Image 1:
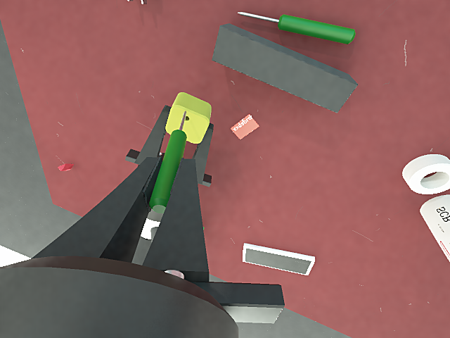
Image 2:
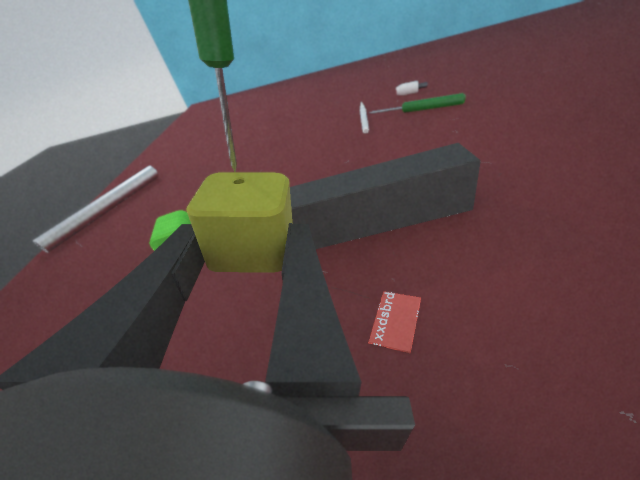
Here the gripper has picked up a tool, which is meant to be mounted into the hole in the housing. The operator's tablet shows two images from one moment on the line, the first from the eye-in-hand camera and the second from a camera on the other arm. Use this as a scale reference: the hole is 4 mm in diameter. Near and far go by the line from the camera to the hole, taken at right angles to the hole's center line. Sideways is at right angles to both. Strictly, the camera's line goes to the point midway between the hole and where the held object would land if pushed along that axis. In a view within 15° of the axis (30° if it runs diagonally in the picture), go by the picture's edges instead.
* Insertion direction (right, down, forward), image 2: [0.00, 0.75, 0.66]
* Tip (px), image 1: x=185, y=110
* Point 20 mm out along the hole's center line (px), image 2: x=226, y=122
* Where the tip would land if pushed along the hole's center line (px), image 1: x=185, y=110
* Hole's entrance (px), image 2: x=238, y=180
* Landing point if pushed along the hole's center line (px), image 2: x=235, y=172
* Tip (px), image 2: x=235, y=172
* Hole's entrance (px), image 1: x=186, y=118
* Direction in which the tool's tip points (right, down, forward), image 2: [-0.04, 0.77, 0.64]
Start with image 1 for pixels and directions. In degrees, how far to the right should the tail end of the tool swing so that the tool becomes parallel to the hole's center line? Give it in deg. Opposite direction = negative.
-2.4
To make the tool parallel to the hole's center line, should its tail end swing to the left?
Yes
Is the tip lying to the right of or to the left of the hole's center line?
Left
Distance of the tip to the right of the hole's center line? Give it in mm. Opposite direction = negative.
-3
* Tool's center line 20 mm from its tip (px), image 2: x=226, y=115
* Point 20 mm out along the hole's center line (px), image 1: x=182, y=132
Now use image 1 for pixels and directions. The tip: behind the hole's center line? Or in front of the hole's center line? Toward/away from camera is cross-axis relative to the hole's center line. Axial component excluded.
In front
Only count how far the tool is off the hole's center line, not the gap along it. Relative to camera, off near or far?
Near
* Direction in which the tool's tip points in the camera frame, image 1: [-0.02, -0.68, 0.73]
